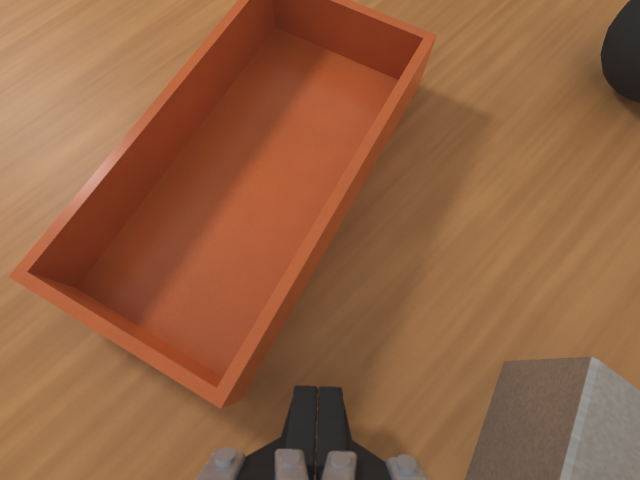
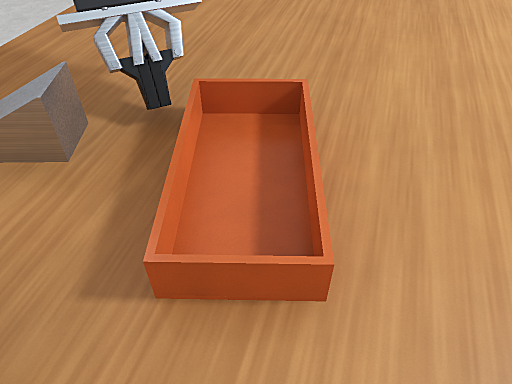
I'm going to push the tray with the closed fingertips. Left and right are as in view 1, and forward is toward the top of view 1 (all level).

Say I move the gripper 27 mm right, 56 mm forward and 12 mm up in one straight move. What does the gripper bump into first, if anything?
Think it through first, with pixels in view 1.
Path of the gripper's tip: (317, 413) to (397, 235)
Height above the table: 12 mm to 24 mm
Nothing is in the way.
Answer: Nothing

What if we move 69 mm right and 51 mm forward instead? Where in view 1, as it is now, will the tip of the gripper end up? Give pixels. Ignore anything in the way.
(508, 260)
